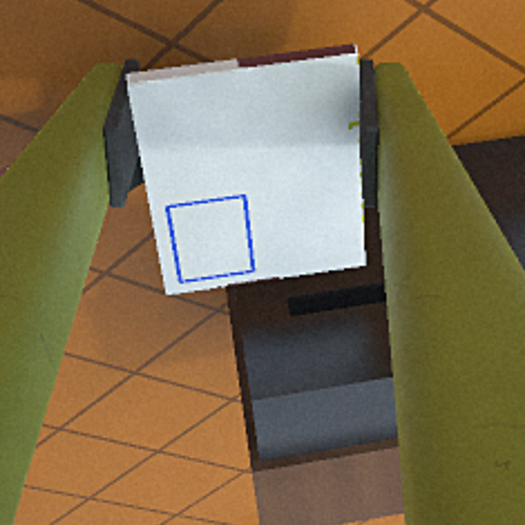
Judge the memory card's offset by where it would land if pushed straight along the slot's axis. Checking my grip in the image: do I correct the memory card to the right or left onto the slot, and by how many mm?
Right, 14.7 mm
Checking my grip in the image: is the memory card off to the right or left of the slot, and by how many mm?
Left, 14.7 mm
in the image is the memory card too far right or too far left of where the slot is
too far left
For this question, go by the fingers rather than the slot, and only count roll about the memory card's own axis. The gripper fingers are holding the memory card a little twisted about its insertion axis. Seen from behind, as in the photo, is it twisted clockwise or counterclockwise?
Counterclockwise
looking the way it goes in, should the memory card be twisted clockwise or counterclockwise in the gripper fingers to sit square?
clockwise
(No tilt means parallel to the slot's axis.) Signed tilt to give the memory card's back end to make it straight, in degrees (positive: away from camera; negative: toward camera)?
-10°
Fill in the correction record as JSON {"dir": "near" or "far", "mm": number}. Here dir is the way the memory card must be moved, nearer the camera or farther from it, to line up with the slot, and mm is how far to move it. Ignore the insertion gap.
{"dir": "far", "mm": 1.9}
